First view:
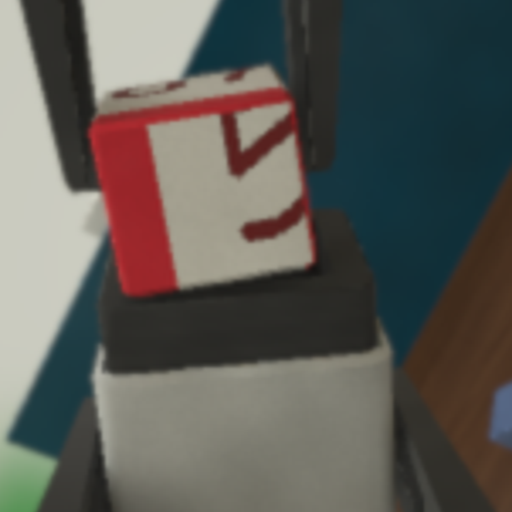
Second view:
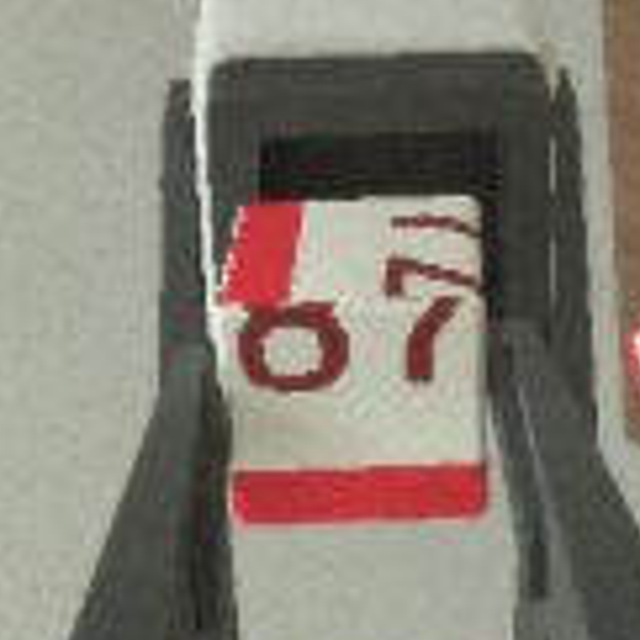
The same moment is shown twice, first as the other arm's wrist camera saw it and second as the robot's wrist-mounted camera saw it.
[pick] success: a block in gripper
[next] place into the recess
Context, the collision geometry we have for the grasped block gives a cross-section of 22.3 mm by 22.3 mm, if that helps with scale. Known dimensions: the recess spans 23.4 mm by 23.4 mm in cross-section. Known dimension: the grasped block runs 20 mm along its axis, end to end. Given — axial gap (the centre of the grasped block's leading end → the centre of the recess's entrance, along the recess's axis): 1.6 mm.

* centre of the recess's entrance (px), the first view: (233, 251)
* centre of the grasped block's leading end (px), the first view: (217, 253)
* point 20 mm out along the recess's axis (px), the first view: (219, 97)
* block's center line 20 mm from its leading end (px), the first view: (189, 94)
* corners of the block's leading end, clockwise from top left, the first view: (135, 242), (291, 216), (311, 266), (131, 297)
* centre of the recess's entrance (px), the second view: (383, 245)
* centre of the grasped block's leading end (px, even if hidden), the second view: (364, 300)
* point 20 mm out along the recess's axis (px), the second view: (395, 356)
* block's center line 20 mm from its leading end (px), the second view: (355, 418)
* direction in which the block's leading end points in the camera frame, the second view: [-0.04, -0.40, 0.92]
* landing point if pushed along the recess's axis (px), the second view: (363, 292)
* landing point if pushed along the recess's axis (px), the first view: (218, 266)
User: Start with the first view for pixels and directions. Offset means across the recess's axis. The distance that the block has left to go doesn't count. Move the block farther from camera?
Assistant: Yes
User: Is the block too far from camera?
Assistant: No
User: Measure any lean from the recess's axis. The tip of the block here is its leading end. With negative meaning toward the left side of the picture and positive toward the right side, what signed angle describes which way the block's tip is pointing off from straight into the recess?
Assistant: +4°
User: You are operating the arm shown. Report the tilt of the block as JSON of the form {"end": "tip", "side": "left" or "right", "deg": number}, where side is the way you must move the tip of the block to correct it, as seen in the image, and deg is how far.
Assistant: {"end": "tip", "side": "left", "deg": 4}
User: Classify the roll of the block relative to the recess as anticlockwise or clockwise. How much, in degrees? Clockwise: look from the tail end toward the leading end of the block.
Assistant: anticlockwise, 2°
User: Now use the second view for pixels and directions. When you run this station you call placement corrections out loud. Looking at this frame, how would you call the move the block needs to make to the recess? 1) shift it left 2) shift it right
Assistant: 2
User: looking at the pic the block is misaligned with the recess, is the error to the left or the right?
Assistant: to the left
